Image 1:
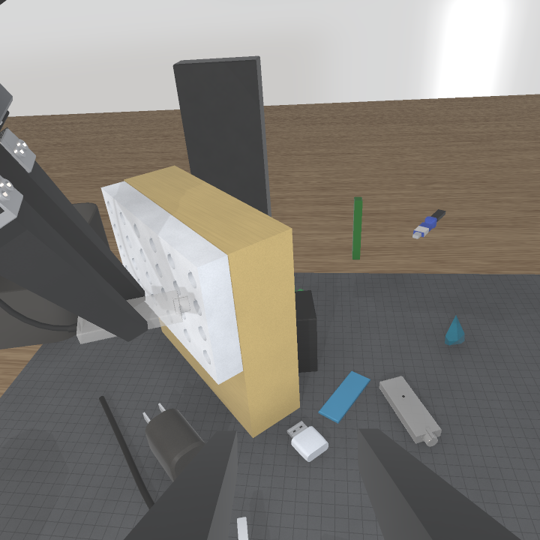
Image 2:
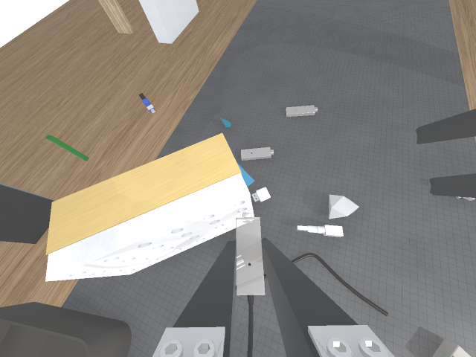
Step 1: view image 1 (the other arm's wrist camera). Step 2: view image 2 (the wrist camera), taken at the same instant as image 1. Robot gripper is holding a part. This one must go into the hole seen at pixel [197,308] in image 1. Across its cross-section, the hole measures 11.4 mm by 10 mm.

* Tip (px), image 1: (189, 303)
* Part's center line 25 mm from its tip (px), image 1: (145, 312)
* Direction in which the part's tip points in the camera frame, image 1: [0.96, -0.20, 0.18]
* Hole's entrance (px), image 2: (242, 210)
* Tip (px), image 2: (247, 212)
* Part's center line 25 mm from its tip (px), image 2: (248, 242)
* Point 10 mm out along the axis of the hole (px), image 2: (246, 220)
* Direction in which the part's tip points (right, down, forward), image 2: [-0.01, -0.90, 0.43]
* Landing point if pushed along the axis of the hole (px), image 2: (244, 206)
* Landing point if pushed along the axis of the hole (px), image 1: (198, 299)
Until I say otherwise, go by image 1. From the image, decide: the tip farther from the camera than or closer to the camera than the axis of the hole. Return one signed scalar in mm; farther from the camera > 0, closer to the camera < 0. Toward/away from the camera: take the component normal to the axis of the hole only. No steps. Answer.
-7.8
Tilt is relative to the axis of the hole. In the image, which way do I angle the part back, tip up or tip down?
Tip up
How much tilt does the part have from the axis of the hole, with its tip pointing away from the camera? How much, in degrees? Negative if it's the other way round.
-18
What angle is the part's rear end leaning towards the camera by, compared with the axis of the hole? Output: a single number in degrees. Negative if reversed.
-18
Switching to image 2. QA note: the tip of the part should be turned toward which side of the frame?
Left
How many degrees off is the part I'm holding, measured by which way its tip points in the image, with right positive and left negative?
21°
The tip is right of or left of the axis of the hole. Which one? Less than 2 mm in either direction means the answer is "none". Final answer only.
Right
